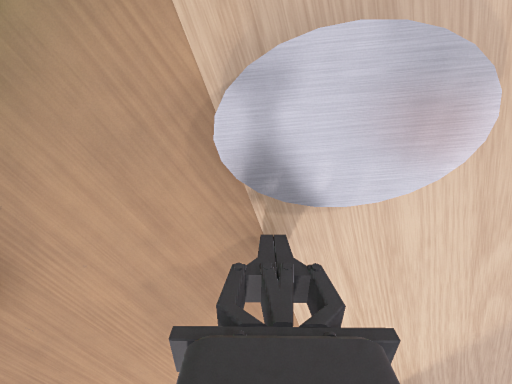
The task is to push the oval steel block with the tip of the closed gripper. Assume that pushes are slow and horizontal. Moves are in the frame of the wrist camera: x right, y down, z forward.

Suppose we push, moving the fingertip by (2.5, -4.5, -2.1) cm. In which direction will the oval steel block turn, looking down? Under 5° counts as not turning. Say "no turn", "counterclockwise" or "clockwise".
no turn

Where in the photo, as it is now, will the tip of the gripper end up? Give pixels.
(318, 176)

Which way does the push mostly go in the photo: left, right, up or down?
up

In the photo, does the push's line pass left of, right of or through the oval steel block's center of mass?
Through it
